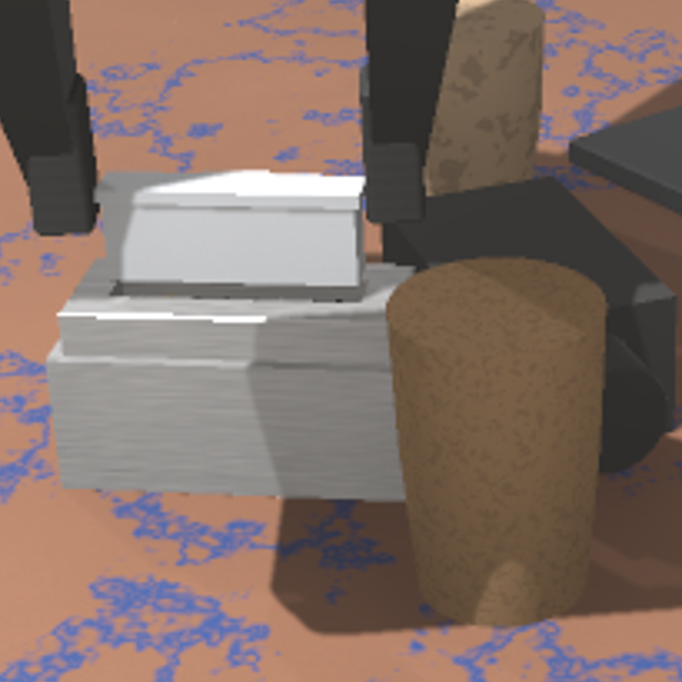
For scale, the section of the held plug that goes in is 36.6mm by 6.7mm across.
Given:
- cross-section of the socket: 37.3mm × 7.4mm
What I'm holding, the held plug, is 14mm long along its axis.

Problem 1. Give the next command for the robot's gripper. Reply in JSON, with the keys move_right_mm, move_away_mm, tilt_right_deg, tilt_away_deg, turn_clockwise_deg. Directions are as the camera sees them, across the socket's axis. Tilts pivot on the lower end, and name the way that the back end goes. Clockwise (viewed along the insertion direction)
{"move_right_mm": 0.0, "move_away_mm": 0.0, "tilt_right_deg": 0, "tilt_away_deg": 0, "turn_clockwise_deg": 0}
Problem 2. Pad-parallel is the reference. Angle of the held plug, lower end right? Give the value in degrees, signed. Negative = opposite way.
0
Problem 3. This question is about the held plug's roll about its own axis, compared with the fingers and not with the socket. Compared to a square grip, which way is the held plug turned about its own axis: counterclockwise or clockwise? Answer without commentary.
Clockwise
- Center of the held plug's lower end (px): (237, 275)
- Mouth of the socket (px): (239, 288)
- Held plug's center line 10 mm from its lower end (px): (232, 212)
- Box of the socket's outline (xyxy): [107, 274, 369, 303]
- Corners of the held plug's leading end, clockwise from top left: (121, 262), (365, 268), (358, 288), (109, 281)
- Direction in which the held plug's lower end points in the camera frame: [0.02, 0.91, 0.41]
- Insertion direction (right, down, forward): [0.02, 0.91, 0.41]
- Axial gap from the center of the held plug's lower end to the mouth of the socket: 2.2 mm
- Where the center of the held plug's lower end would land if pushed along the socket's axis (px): (239, 288)
